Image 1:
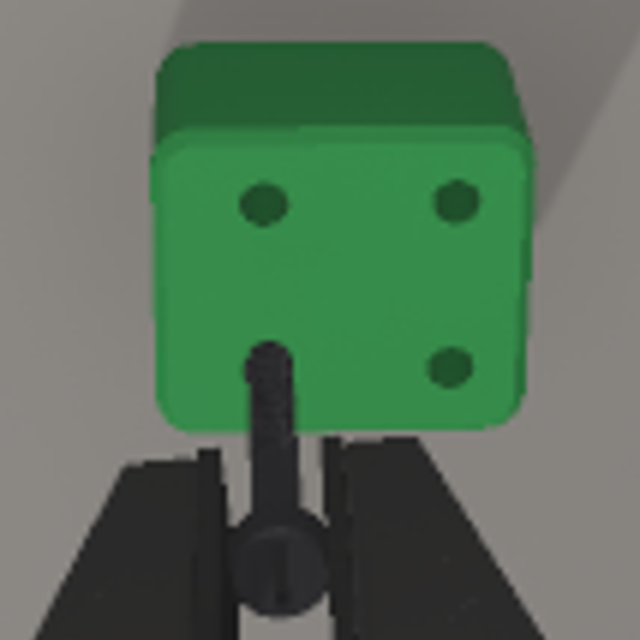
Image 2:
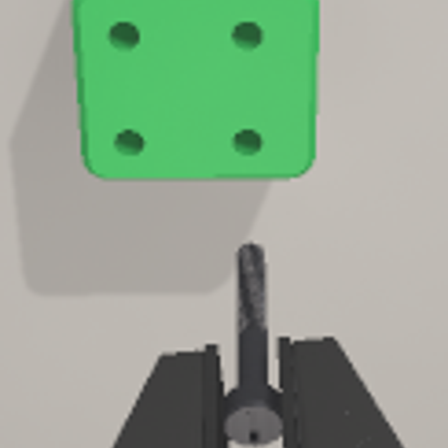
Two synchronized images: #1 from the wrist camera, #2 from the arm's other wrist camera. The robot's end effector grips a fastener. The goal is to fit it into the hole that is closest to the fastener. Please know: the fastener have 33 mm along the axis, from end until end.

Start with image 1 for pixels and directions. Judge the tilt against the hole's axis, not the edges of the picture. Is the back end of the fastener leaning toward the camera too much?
Yes

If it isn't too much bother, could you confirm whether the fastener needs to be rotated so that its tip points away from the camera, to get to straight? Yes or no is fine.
No
